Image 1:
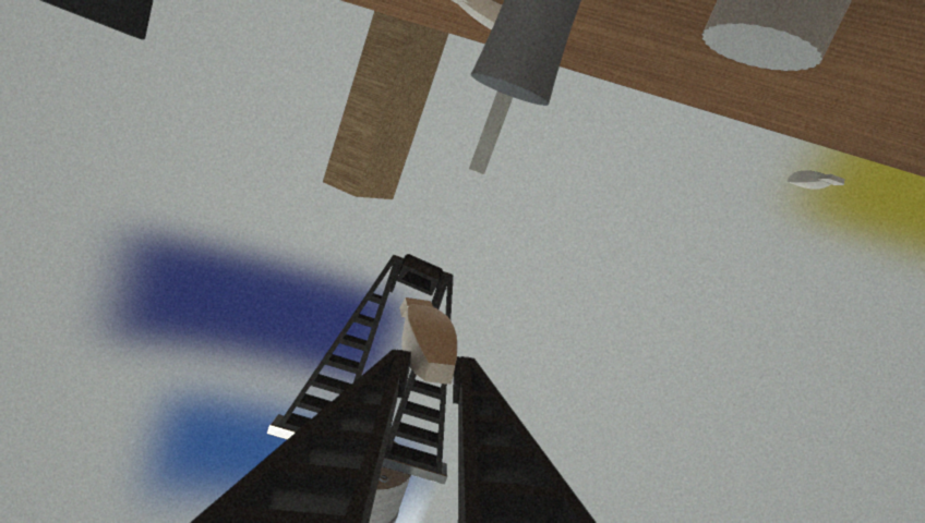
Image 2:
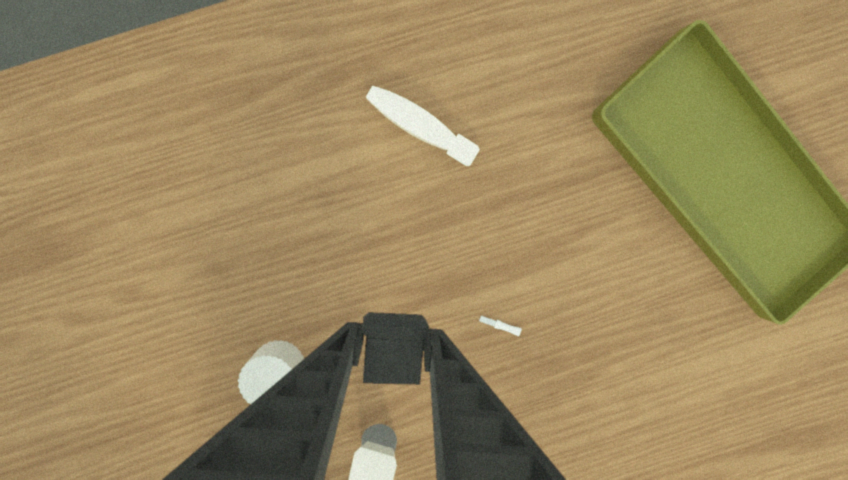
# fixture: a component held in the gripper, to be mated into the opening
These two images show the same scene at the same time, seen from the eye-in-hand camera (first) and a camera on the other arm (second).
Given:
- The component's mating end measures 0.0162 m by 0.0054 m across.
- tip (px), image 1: (416, 303)
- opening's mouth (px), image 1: (417, 280)
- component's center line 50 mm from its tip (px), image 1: (427, 335)
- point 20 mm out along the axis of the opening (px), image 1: (414, 291)
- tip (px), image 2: (378, 448)
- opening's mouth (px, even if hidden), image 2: (391, 378)
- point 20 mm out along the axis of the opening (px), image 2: (387, 428)
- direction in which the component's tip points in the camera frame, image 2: [0.23, -0.95, -0.21]
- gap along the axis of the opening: 26 mm
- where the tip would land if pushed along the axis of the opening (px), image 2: (383, 381)
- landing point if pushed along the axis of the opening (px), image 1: (420, 288)
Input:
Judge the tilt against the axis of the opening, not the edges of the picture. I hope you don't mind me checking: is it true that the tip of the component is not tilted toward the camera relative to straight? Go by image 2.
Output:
No
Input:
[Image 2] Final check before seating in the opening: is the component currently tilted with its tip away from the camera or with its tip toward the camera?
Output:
It is tilted with its tip 6° toward the camera.
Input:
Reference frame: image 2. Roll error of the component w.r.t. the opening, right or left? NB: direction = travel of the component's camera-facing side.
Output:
left
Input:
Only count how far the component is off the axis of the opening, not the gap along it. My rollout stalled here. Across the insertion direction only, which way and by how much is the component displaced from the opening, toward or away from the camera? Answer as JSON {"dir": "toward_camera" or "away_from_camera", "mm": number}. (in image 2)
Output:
{"dir": "toward_camera", "mm": 4}
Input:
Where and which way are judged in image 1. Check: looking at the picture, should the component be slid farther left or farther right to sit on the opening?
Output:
Farther left
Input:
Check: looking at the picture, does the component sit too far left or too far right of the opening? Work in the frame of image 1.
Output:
Too far right
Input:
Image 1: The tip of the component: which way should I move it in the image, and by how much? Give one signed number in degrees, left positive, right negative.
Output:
-8°
